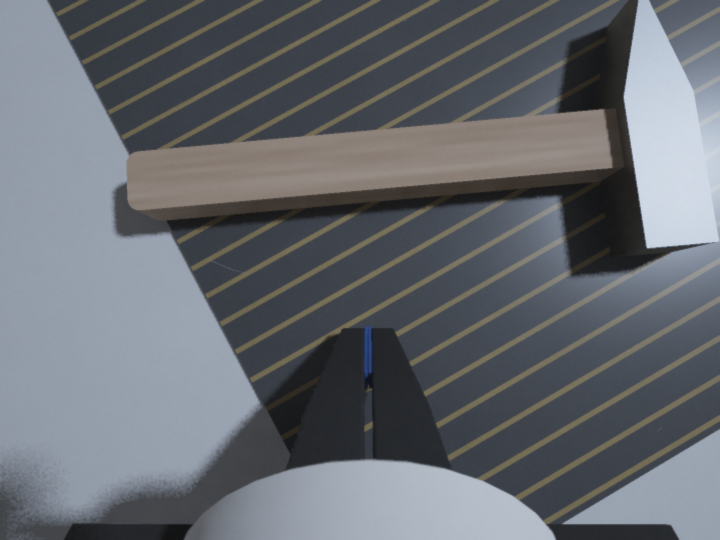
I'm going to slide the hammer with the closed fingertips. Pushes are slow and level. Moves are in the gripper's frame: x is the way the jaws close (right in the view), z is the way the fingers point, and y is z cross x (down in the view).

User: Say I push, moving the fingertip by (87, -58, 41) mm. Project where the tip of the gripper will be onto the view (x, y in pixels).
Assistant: (619, 125)

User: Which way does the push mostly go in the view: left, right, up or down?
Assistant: right

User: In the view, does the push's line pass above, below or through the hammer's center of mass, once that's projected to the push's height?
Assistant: Above it

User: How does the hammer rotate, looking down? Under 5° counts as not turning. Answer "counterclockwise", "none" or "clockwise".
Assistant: clockwise

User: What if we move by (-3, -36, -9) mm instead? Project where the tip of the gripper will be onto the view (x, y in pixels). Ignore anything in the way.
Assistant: (358, 250)
